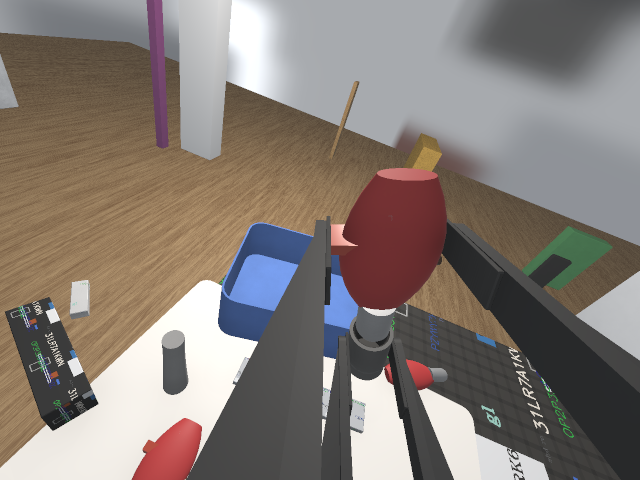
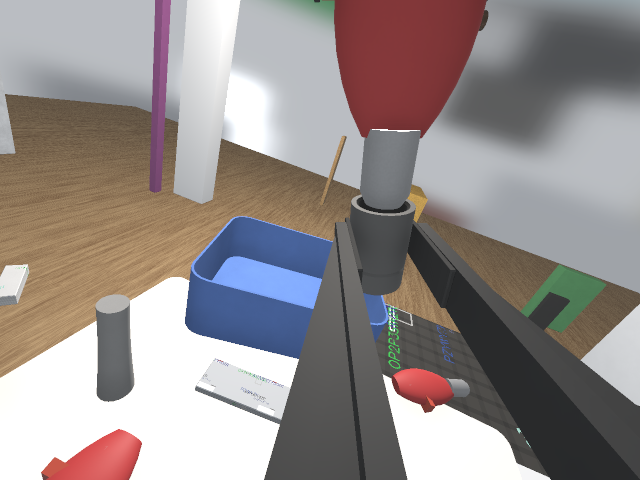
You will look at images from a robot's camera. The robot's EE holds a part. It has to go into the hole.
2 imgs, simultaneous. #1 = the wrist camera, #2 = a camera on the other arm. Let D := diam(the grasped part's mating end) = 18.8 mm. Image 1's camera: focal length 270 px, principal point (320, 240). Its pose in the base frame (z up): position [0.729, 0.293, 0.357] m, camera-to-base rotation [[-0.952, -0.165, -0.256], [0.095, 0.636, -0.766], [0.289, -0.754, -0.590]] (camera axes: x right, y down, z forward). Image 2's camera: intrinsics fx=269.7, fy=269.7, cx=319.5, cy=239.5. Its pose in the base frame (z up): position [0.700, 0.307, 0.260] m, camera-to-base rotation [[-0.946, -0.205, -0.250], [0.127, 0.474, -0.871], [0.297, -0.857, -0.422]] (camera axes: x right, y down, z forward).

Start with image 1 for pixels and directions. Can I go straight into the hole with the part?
Yes. It's lined up and straight, so slide it straight in.
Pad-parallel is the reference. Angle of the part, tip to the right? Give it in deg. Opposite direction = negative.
0
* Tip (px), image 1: (371, 330)
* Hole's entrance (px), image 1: (371, 330)
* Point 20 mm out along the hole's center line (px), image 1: (376, 309)
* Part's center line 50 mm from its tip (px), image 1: (385, 269)
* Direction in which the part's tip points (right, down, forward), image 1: [-0.01, 0.77, 0.64]
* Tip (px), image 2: (382, 202)
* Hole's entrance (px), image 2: (382, 203)
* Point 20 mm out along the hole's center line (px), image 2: (389, 150)
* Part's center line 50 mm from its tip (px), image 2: (403, 48)
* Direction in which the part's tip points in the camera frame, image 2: [-0.01, 0.88, 0.47]
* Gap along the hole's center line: 0.2 mm
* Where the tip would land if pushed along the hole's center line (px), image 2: (382, 203)
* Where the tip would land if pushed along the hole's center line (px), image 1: (371, 330)
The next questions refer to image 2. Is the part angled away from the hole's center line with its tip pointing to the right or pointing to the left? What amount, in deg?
0°
